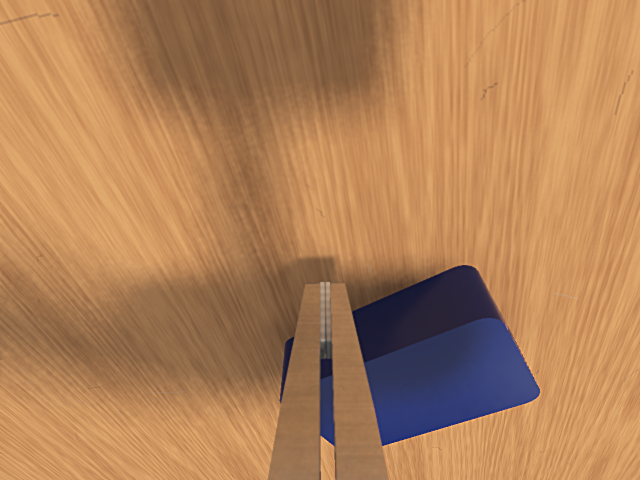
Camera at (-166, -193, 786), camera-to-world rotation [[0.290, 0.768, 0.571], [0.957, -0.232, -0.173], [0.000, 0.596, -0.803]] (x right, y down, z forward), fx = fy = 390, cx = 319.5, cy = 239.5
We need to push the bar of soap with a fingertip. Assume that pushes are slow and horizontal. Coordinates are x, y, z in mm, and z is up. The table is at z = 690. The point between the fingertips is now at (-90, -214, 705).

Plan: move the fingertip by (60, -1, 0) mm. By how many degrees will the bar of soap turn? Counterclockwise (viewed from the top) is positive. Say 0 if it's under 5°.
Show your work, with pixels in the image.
The push goes from (325, 290) to (368, 401).
In the image, it goes mostly down.
The center of mass is at (402, 369). Projected to the push's height, it's at (404, 377).
The push's line passes left of the center of mass.
Pushing down, left of the center of mass, turns it counterclockwise.
Answer: 38

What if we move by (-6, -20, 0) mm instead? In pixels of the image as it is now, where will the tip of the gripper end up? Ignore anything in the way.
(251, 291)
